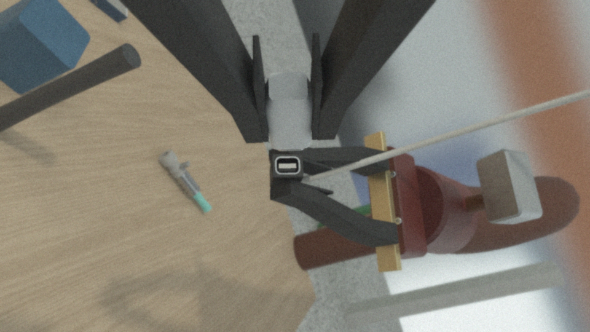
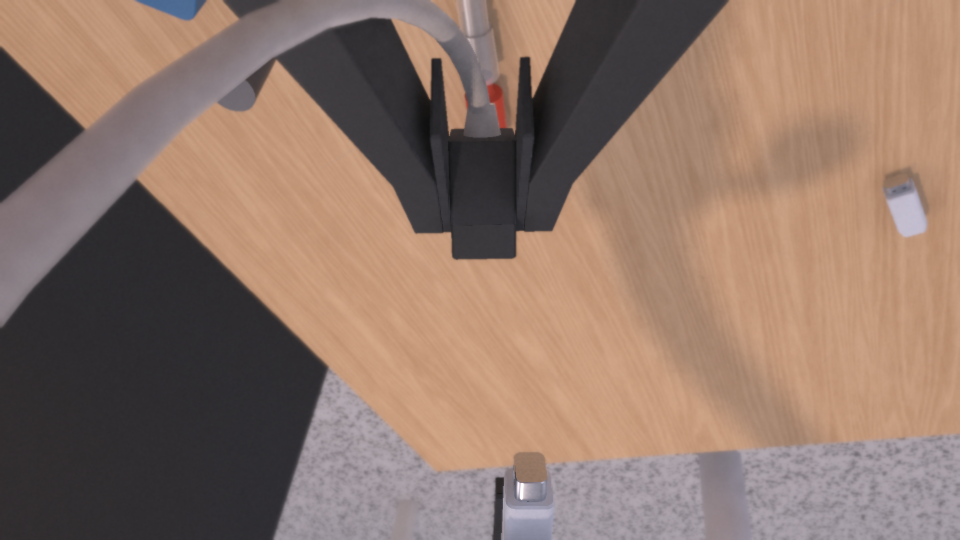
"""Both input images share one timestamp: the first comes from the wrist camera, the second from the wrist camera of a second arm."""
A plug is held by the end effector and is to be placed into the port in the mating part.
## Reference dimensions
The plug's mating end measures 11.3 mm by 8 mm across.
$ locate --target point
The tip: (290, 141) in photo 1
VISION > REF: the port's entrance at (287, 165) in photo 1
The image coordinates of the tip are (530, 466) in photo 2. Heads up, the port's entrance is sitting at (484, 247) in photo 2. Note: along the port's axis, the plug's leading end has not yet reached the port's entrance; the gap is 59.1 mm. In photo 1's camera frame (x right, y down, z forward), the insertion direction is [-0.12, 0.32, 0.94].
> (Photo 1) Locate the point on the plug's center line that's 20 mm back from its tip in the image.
(289, 117)

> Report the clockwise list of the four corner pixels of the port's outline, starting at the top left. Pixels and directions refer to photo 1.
(276, 157), (298, 157), (299, 172), (276, 173)

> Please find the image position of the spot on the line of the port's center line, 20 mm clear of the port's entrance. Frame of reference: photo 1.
(291, 151)

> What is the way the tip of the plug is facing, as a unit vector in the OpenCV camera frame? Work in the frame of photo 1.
[-0.01, 0.35, 0.93]

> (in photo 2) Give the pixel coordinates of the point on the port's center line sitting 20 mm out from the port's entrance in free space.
(485, 332)

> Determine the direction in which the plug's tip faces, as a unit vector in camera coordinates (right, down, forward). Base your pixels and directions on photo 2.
[0.02, -0.90, -0.44]

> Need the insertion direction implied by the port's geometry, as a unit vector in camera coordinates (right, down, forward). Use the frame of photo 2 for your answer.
[-0.01, -0.94, -0.34]

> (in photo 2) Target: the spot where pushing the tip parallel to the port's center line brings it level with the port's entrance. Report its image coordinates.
(531, 239)

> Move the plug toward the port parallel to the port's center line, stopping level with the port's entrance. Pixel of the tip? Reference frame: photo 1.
(279, 184)

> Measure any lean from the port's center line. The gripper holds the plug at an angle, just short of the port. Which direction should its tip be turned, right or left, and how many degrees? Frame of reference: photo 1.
Left, 7 degrees

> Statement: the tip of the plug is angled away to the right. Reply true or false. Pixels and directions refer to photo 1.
true

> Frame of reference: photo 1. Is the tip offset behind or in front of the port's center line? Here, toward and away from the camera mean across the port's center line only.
In front

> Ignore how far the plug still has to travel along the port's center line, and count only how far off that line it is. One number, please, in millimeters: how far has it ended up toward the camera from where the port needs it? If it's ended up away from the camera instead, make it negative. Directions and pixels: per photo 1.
+11.4 mm

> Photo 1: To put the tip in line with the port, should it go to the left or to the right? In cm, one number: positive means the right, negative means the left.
0.15
